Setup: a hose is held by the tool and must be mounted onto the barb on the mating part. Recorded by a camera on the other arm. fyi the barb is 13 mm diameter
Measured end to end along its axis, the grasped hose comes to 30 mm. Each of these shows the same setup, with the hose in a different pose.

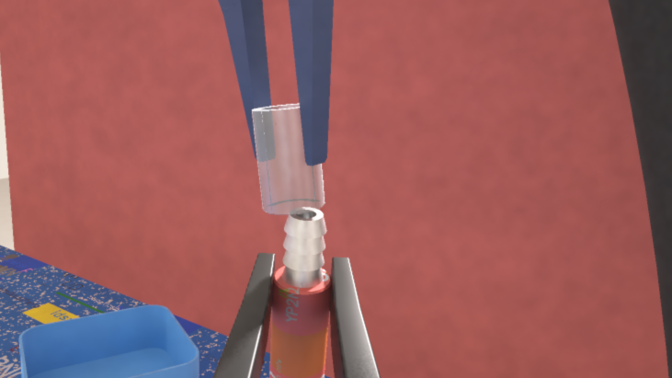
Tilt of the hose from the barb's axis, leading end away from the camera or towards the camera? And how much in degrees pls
towards, 8°
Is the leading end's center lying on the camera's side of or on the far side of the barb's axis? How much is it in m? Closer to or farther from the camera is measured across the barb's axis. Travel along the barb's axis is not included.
camera's side, 0.001 m
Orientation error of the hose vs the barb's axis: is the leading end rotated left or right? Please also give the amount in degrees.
right, 8°
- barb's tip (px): (306, 213)
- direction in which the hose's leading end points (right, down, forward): [0.09, 0.97, 0.22]
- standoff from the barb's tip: 0.002 m

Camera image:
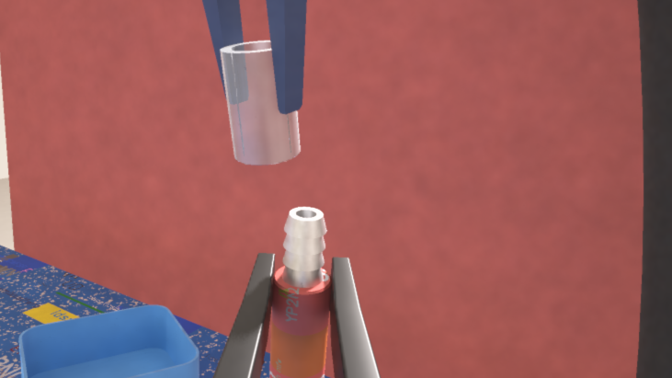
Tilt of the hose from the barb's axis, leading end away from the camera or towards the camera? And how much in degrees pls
away, 3°
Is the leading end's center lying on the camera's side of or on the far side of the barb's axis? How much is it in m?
camera's side, 0.003 m
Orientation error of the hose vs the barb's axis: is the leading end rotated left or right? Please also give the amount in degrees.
right, 7°
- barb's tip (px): (306, 213)
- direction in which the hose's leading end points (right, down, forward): [0.08, 0.91, 0.40]
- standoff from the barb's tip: 0.019 m

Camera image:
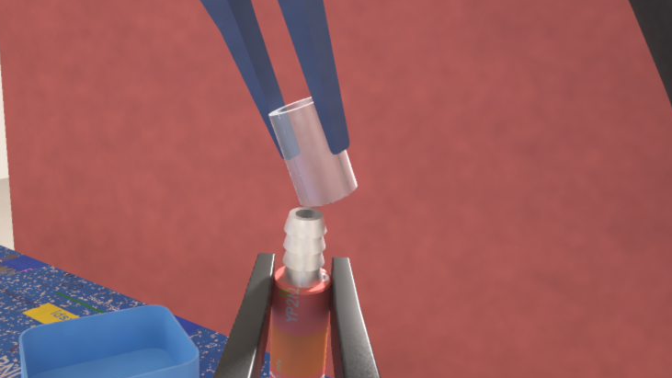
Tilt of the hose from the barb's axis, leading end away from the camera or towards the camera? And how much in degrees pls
towards, 4°
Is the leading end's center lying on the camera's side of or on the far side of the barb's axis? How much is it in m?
far side, 0.008 m
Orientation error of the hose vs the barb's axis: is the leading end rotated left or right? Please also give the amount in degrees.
right, 22°
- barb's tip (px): (306, 213)
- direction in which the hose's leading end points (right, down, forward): [0.33, 0.91, 0.25]
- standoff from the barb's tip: 0.004 m

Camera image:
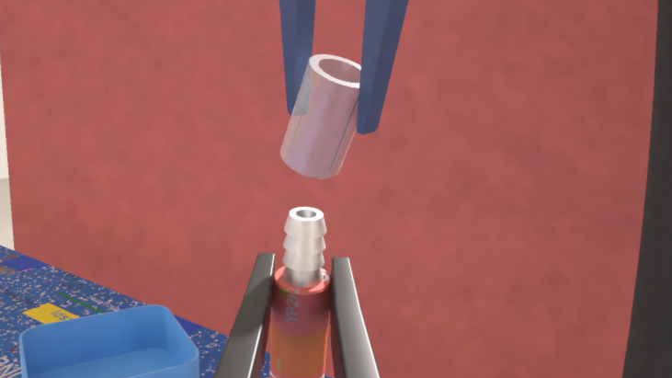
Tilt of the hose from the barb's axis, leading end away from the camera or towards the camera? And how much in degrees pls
away, 14°
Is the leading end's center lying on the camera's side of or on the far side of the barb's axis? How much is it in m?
far side, 0.004 m
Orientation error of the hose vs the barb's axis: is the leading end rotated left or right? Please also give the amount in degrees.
left, 14°
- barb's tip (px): (306, 213)
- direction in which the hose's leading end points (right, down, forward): [-0.27, 0.78, 0.56]
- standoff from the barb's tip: 0.016 m

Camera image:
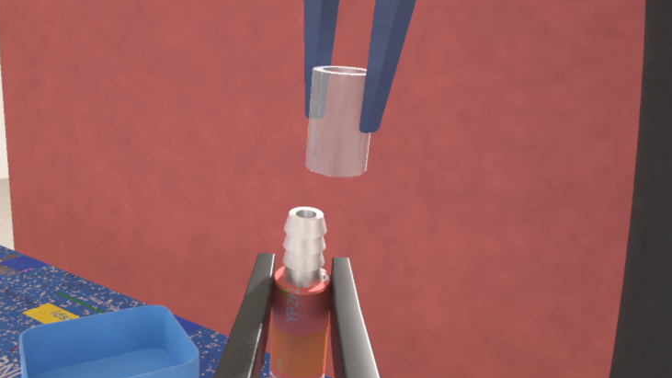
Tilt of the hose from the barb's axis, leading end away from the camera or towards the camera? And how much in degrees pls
towards, 1°
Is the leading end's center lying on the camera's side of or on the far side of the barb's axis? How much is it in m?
far side, 0.009 m
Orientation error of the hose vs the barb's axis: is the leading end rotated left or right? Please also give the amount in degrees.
left, 1°
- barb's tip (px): (306, 213)
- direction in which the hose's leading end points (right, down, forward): [-0.06, 0.94, 0.33]
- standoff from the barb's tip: 0.012 m

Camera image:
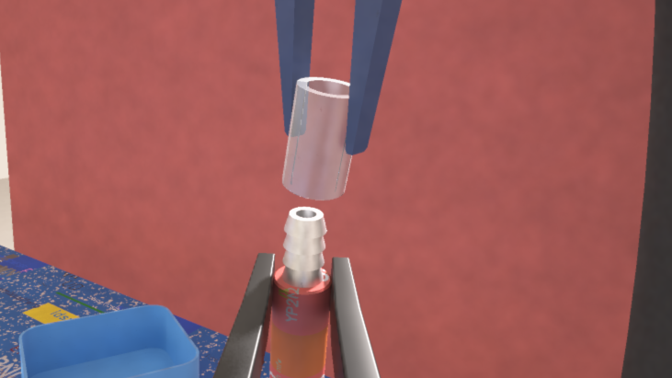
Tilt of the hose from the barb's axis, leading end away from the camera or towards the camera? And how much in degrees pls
away, 5°
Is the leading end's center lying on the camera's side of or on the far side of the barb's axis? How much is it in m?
camera's side, 0.001 m
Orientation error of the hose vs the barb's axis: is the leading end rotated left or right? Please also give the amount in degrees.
left, 6°
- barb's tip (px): (306, 213)
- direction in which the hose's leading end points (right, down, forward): [-0.14, 0.89, 0.43]
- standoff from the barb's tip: 0.010 m

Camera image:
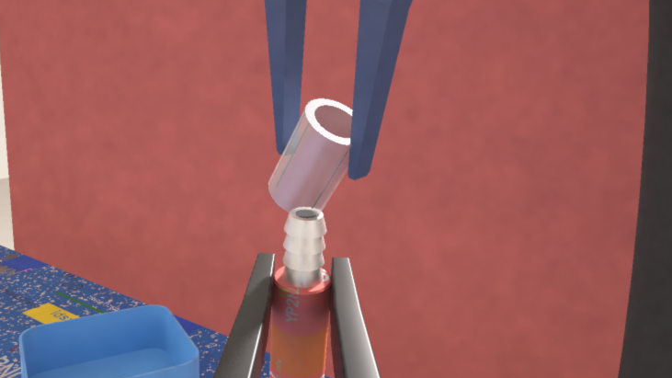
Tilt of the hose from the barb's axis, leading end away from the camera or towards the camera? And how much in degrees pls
away, 22°
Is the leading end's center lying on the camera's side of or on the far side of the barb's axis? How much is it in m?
far side, 0.004 m
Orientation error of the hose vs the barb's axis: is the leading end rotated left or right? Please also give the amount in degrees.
left, 20°
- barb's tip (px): (306, 213)
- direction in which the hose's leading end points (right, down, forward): [-0.37, 0.67, 0.64]
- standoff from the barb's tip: 0.005 m
